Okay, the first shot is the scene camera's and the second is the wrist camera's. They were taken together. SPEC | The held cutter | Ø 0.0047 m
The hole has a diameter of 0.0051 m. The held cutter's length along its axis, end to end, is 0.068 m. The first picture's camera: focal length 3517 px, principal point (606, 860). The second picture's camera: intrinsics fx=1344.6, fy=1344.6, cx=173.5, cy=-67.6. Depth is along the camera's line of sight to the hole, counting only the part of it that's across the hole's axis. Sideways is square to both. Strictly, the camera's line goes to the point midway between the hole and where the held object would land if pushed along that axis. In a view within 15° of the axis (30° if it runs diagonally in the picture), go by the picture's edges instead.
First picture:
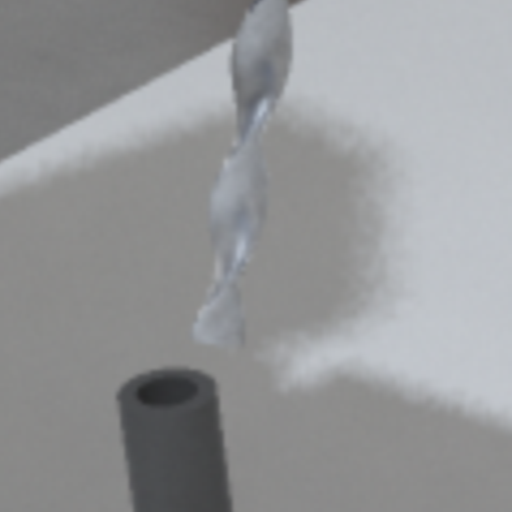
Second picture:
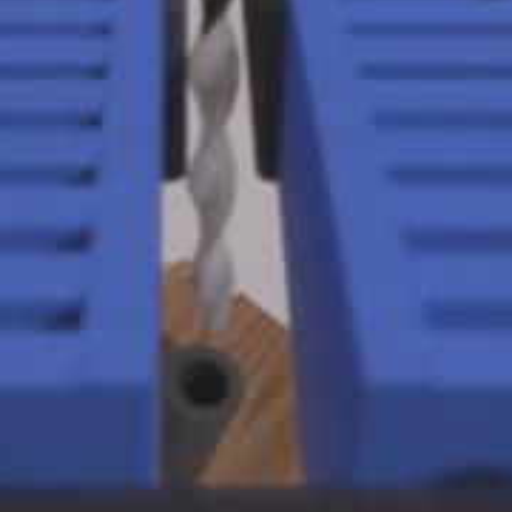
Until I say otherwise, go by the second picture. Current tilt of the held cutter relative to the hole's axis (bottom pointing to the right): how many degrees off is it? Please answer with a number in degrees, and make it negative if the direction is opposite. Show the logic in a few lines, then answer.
Bottom at (208, 317)
30 mm back along its center line: (213, 55)
If it were straight, that would be at (304, 118)
The difference has a component of 112.3 px to the left
At about 12.12 px/mm, that's 112.3 / 12.12 = 9.3 mm
Its top leans asin(9.3 / 30) = 18° that way, so its bottom points to the right
So: 18
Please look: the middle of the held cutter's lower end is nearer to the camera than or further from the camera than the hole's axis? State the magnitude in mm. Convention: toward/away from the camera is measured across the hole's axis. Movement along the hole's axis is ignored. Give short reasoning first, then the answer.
The second picture: bottom at (208, 317), hole at (203, 382)
The first picture: bottom at (216, 342), hole at (167, 391)
Let g be the gap along the axis, d the offset away from the second picture's camera, and s the offset to the right in the second picture
s ≈ -2.3 mm
In the second picture it looks 5.4 mm out along the axis: 0.54 g + 0.84 d + 0.01 s = 5.4
In the first picture it looks 3.4 mm out along the axis: 0.89 g - 0.27 d - 0.37 s = 3.4
Solving: g = 4.0 mm, d = 3.9 mm
So: 3.9 mm further
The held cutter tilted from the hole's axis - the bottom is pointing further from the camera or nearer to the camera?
Nearer
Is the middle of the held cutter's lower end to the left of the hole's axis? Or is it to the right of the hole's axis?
Left
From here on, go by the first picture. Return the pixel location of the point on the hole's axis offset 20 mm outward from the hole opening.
(136, 163)
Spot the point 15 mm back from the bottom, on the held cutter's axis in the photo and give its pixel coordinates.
(245, 159)
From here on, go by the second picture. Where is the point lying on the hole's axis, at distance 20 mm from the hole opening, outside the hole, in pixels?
(263, 264)
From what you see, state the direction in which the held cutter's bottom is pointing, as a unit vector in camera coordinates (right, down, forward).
[0.00, 0.88, 0.48]
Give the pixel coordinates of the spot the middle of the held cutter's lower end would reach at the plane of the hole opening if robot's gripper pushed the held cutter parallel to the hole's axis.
(197, 340)
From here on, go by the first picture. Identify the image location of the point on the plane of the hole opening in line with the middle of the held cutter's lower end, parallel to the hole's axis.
(222, 387)
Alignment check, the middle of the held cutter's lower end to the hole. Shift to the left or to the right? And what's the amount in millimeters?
4.5 mm left
